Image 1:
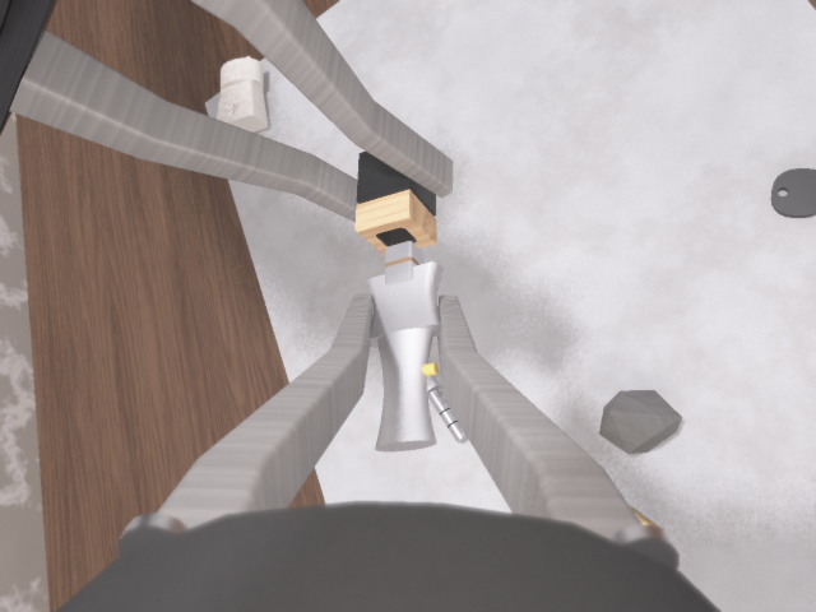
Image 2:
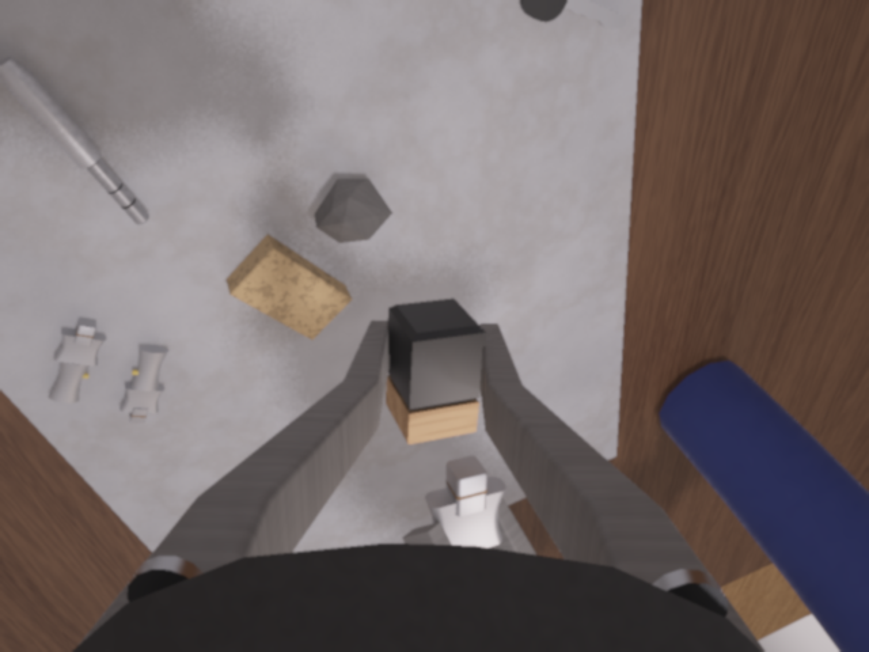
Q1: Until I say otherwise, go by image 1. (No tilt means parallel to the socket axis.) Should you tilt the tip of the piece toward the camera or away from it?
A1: toward

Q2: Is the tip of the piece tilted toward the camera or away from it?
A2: away

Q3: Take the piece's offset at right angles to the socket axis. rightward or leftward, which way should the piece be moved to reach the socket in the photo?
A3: leftward

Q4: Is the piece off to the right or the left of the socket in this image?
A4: The right

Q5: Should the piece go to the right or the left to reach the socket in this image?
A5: The left

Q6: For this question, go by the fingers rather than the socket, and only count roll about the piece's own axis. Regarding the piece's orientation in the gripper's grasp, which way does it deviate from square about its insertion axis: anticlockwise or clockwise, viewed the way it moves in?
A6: Anticlockwise

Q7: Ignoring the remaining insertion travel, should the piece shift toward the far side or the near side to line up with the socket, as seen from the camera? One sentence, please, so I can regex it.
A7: It should shift toward the far side.

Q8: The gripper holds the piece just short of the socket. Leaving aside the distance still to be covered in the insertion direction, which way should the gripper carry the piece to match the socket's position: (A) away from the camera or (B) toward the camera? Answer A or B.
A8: A
